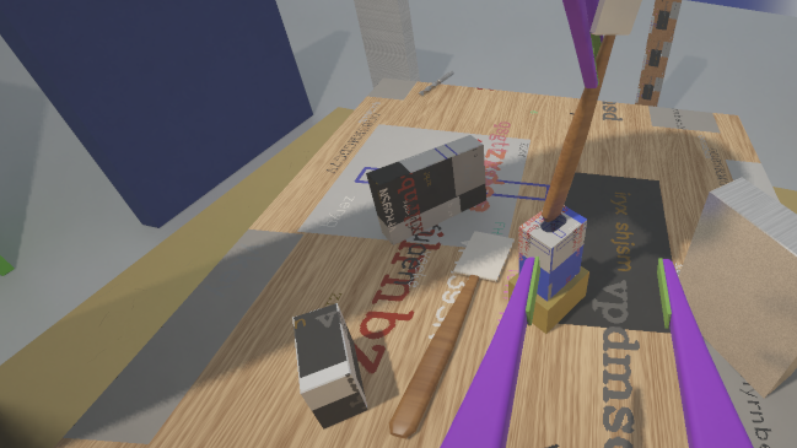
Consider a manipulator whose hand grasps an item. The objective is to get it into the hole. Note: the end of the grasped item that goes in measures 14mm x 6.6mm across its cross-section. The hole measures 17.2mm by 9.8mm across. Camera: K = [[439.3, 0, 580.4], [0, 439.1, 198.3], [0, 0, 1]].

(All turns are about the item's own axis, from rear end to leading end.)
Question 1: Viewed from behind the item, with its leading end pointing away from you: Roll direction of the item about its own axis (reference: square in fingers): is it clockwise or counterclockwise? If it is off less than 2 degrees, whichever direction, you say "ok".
Clockwise

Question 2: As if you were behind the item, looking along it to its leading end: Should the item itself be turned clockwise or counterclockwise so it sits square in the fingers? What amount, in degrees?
22 degrees counterclockwise
